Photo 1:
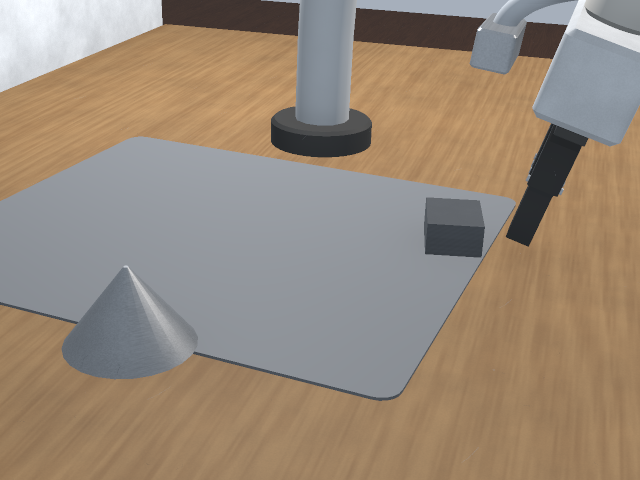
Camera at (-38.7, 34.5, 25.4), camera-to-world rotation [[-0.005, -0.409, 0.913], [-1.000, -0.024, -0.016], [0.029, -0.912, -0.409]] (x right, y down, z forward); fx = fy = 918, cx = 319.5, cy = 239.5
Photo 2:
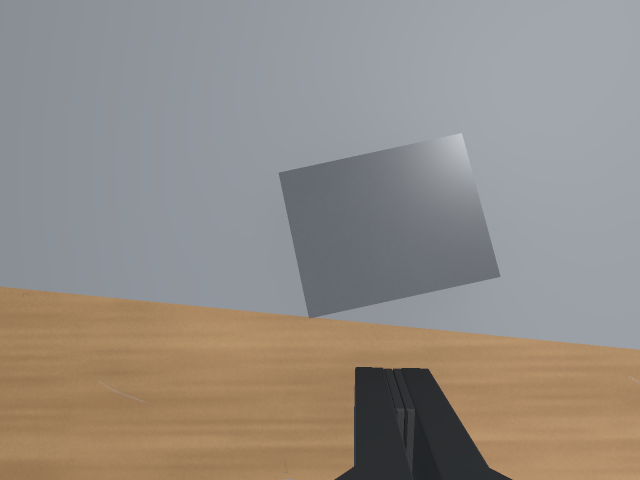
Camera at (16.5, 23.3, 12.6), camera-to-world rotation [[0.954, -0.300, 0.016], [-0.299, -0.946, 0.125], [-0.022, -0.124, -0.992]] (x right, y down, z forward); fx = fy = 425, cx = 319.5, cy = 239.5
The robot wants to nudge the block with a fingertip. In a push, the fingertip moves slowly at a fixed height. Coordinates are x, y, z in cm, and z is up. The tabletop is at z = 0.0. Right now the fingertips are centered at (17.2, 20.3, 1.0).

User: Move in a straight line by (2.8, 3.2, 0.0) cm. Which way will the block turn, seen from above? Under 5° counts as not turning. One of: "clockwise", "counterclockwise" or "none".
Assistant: counterclockwise

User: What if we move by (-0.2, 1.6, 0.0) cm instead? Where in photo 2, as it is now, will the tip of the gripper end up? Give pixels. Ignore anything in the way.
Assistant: (363, 341)
